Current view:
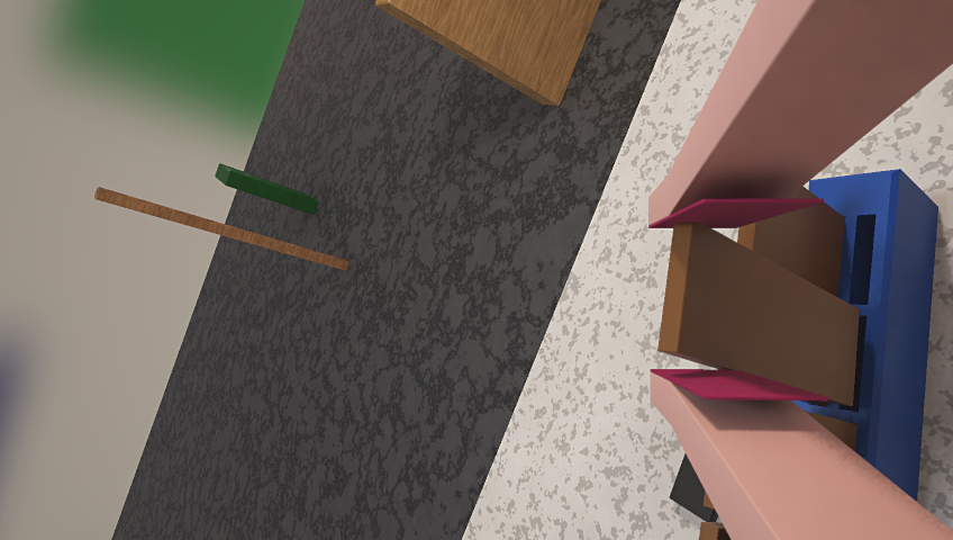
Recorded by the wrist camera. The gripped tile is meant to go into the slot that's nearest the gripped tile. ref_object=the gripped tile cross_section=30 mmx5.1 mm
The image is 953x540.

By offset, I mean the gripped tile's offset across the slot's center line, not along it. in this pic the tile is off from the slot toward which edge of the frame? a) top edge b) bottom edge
a
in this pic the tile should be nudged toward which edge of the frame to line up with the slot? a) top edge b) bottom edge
b
